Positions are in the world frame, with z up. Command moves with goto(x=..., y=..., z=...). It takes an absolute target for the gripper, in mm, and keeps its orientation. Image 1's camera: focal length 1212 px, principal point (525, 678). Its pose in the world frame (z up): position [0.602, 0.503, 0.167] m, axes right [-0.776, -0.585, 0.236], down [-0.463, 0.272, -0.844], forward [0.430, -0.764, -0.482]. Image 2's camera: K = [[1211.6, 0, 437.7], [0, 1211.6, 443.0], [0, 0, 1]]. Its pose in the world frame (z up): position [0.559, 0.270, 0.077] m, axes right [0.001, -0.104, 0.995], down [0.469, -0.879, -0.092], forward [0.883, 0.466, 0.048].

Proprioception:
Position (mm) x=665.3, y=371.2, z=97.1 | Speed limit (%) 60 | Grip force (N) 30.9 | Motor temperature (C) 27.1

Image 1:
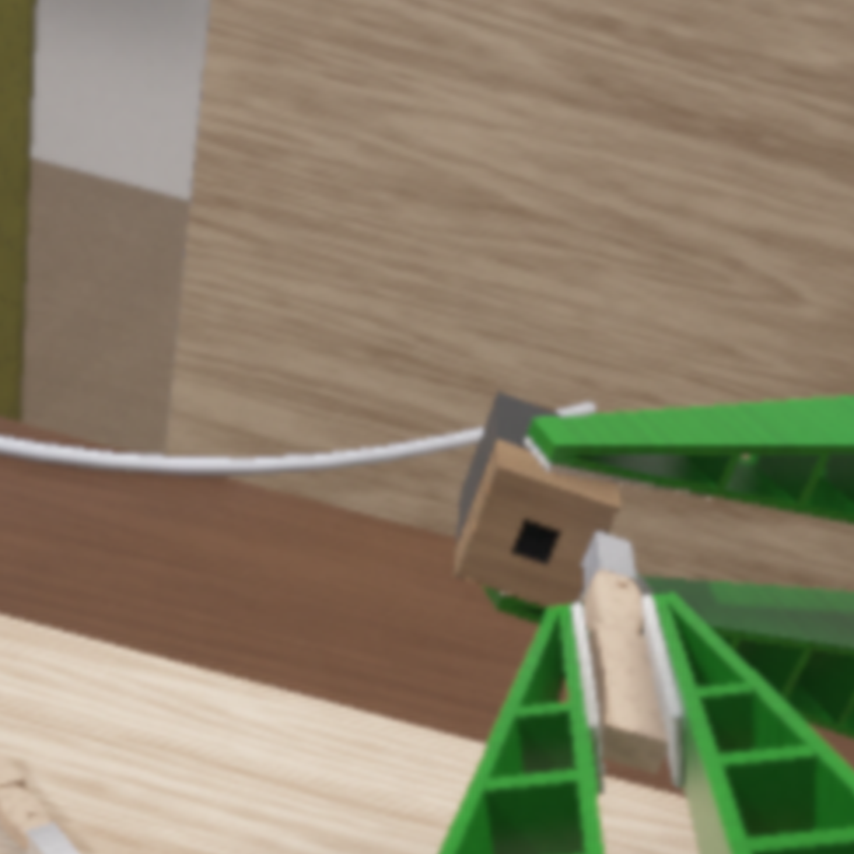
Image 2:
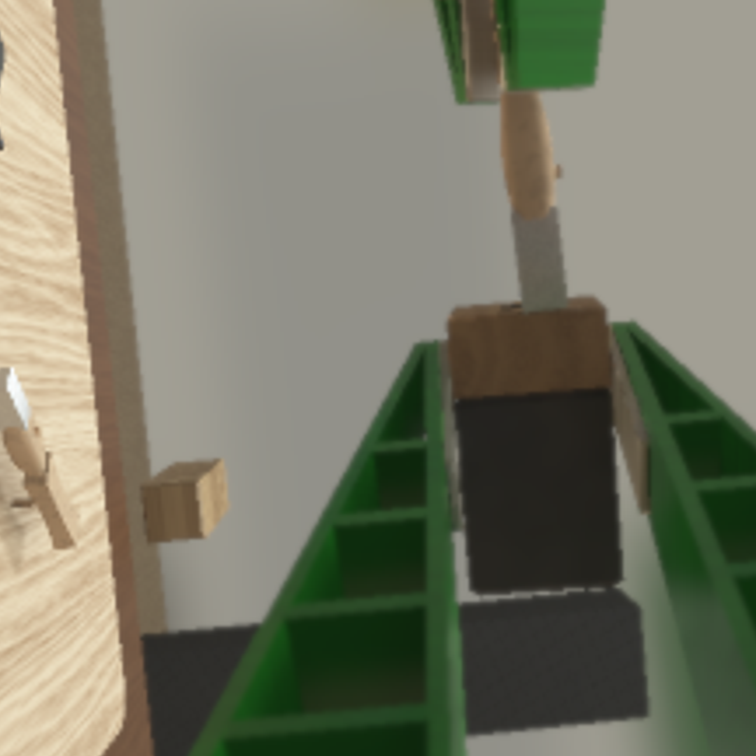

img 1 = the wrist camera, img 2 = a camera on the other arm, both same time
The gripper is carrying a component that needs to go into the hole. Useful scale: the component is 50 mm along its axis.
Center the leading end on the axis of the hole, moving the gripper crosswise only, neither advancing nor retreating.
goto(x=673.7, y=377.8, z=96.1)
